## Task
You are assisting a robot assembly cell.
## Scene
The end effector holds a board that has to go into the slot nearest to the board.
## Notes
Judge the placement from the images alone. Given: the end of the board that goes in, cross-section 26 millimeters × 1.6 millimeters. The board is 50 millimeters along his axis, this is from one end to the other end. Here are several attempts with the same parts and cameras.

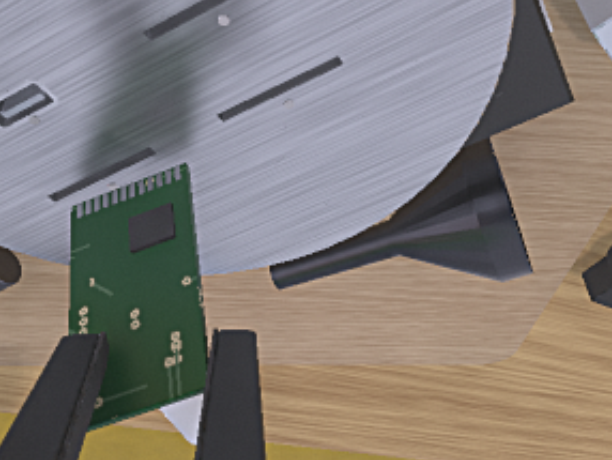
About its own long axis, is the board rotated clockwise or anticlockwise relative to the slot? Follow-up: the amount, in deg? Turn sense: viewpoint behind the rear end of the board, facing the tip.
clockwise, 9.0 degrees
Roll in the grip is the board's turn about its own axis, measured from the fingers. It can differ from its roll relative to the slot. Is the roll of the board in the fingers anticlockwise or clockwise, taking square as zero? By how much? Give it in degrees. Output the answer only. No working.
anticlockwise, 18.8 degrees
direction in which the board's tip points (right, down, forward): [-0.19, -0.78, 0.59]

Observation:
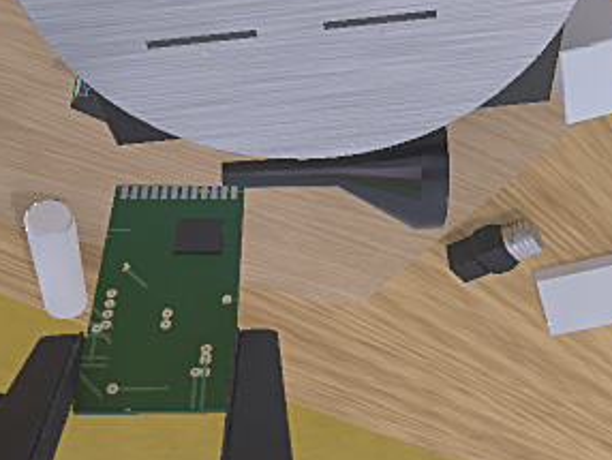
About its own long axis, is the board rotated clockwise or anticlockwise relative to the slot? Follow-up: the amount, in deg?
clockwise, 7.9 degrees
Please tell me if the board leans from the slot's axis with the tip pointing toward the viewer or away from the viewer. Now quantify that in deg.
away, 4.7 degrees
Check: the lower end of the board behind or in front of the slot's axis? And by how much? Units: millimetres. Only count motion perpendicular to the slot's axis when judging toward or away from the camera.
behind, 1 mm
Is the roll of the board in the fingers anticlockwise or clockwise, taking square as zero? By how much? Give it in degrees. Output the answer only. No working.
clockwise, 2.0 degrees
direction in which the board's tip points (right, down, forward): [-0.04, -0.78, 0.63]
